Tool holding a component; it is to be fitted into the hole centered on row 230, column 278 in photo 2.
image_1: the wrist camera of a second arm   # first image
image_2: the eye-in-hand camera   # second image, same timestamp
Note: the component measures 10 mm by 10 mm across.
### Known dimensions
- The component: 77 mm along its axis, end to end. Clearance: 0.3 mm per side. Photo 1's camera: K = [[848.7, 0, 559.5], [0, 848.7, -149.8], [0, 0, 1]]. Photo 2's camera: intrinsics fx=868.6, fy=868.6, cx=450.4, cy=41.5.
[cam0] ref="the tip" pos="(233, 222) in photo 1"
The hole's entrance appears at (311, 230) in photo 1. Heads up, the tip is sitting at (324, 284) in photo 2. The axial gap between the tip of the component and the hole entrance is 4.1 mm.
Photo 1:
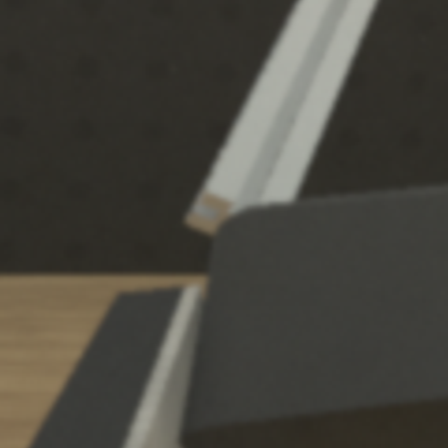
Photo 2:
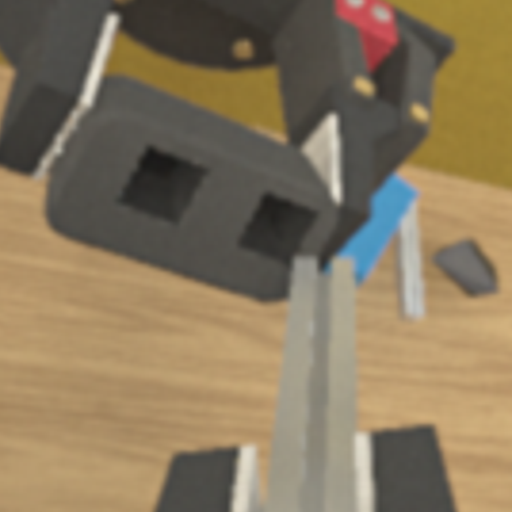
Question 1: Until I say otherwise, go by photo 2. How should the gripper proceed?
Tilt the component's rear end 13 degrees to the right and 8 degrees away from the viewer, pivoting on its tip. Twist it 28 degrees clockwise, as seen from its rear end. Shift the component 3.0 mm to the left and 11.3 mm toward the viewer. Then guide it straight in.
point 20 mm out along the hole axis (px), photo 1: (325, 83)
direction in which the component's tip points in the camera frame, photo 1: [-0.14, 0.60, -0.79]
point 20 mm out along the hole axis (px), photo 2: (304, 287)
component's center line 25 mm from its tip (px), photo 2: (320, 366)
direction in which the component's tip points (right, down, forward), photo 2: [-0.12, -0.20, 0.97]
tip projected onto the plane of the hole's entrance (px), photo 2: (318, 273)
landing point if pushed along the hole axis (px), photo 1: (227, 256)
